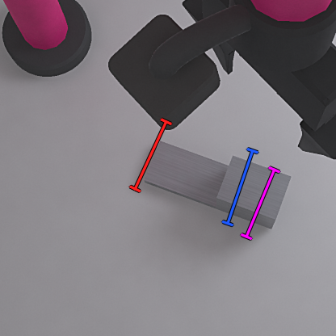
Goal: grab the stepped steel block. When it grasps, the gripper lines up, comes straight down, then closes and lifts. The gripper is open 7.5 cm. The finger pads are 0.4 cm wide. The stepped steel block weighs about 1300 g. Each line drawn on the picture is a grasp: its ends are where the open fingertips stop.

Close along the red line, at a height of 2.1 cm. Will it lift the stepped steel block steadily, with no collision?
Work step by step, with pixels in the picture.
Open fingertips: [135, 188] and [166, 121]
Way in: clear.
Between the pads: nothing. They close 1.1 cm short of it.
Answer: No
